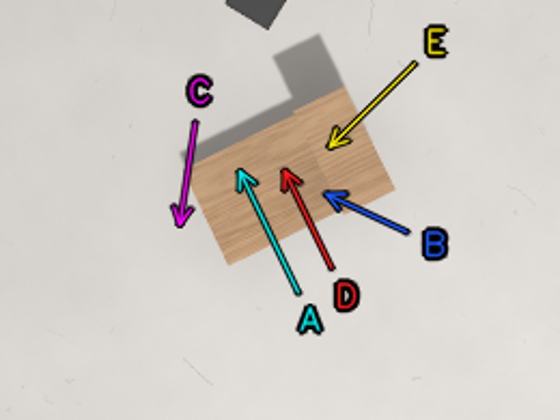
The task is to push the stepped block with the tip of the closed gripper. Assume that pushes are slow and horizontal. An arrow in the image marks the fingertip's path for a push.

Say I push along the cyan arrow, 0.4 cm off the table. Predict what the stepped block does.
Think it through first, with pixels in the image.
The push goes from (298, 292) to (240, 171).
In the image, it goes mostly up.
The center of mass is at (311, 165).
The push's line passes left of the center of mass.
Pushing up, left of the center of mass, turns it clockwise.
Answer: It slides, and turns clockwise by about 50° (seen from above).
